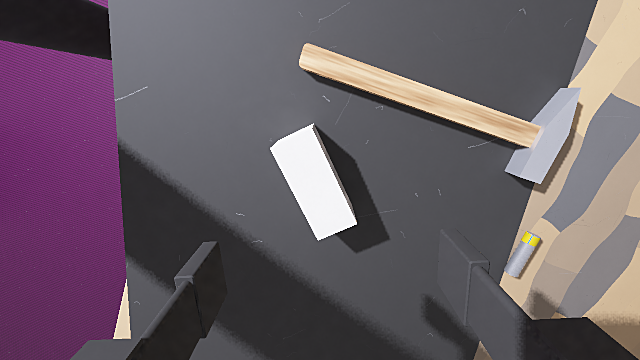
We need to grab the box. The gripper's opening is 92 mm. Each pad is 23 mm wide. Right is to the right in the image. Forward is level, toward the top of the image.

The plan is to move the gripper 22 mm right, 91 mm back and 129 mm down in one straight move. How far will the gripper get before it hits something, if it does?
All the way

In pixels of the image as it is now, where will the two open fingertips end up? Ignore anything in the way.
(300, 275) and (397, 270)

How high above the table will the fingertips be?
48 mm

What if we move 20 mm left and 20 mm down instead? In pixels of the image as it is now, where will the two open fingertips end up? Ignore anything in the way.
(196, 245) and (381, 235)

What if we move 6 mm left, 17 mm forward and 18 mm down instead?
(219, 215) and (413, 204)

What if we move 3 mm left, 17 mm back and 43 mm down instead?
(245, 251) and (401, 243)

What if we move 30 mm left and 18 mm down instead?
(175, 246) and (361, 236)
